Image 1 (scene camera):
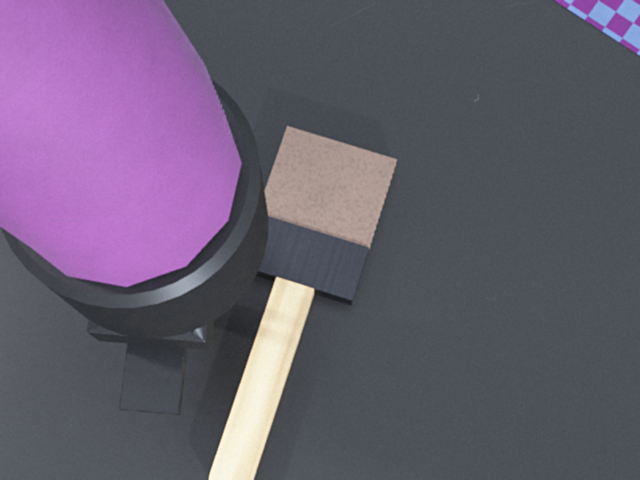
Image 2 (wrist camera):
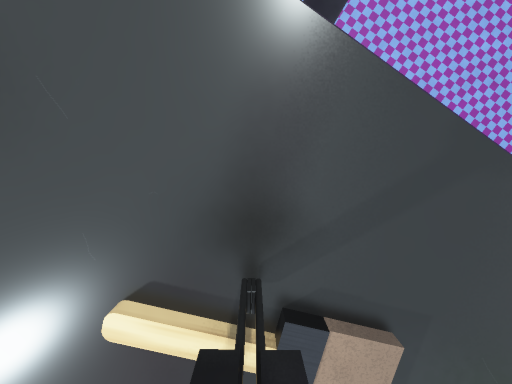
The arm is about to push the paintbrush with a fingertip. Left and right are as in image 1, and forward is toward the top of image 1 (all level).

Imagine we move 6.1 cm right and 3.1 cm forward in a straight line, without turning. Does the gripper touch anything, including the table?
Yes
